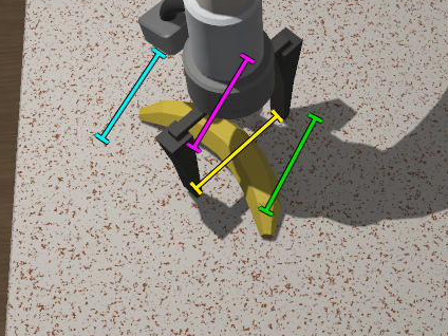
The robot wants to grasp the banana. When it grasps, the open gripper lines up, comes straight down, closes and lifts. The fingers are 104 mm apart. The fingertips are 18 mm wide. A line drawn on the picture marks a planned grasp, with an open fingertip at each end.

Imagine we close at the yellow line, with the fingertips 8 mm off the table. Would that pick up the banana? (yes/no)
yes
